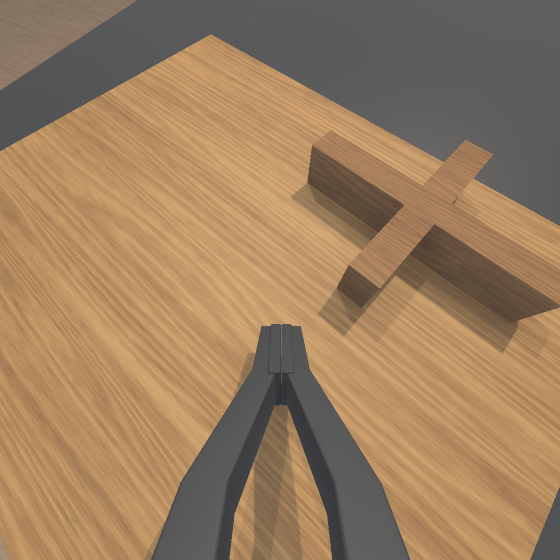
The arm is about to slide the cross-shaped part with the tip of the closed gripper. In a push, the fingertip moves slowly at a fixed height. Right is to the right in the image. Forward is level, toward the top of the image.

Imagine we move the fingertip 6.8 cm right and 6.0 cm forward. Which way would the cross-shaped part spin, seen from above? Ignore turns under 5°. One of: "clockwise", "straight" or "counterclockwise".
straight
